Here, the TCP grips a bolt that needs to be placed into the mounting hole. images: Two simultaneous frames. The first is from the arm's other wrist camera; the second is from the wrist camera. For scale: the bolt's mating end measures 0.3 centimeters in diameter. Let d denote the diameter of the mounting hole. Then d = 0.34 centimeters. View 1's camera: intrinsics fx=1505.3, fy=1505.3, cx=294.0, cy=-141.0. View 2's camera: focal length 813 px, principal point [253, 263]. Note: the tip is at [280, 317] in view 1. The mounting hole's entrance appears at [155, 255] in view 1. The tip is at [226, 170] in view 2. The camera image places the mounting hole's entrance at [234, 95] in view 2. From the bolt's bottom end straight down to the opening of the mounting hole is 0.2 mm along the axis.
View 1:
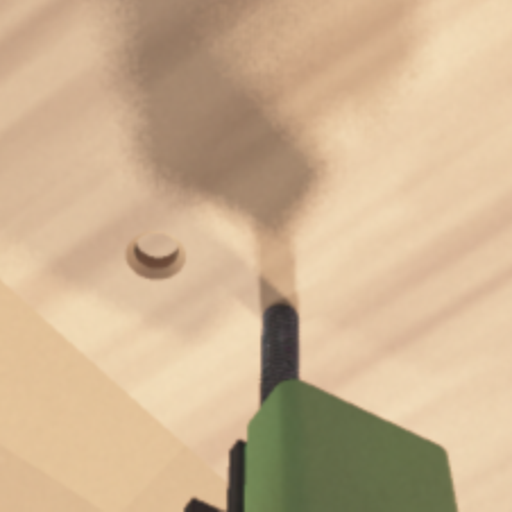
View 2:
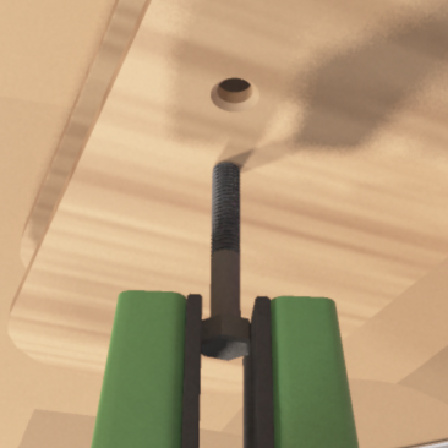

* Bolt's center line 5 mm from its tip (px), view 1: [280, 364]
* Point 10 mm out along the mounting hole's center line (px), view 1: [143, 349]
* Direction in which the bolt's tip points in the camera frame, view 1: [0.00, -0.41, 0.91]
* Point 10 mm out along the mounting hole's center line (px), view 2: [234, 181]
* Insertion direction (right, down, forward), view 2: [-0.01, -0.85, 0.52]
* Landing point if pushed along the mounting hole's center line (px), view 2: [226, 169]
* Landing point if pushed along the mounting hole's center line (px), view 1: [280, 316]
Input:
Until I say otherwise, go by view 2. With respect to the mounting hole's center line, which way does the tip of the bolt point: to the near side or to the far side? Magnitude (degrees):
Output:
0 degrees
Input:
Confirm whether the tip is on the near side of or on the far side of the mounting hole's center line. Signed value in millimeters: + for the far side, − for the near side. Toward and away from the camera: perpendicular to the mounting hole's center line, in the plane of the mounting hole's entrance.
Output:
11.0
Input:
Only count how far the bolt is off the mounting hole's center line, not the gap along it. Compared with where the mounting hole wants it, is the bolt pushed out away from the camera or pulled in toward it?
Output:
Pushed out
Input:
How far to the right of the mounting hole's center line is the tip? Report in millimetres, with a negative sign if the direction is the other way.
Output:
-0.8
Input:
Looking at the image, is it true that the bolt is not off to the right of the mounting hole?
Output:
Yes
